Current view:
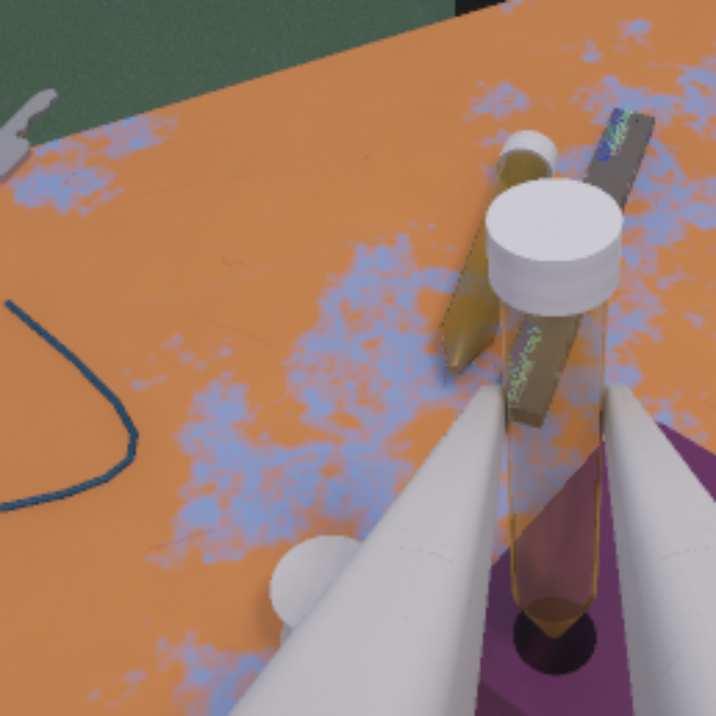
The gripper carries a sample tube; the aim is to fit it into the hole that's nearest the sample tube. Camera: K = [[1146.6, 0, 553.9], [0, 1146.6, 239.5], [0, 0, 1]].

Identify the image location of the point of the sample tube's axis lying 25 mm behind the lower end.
(554, 549)
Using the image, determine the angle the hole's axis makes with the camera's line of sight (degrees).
28°
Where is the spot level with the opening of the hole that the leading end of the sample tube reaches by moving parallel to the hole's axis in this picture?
(553, 635)
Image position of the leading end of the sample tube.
(554, 628)
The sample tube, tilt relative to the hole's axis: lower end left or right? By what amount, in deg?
Right, 5°
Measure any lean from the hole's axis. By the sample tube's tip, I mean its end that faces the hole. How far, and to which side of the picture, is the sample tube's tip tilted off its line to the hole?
5° to the right
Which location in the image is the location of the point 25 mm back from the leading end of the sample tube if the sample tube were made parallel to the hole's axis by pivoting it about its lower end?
(564, 559)
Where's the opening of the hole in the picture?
(554, 635)
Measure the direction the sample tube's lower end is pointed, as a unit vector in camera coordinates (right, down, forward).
[0.00, 0.78, 0.62]
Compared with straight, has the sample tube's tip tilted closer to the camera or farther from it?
Closer to the camera.
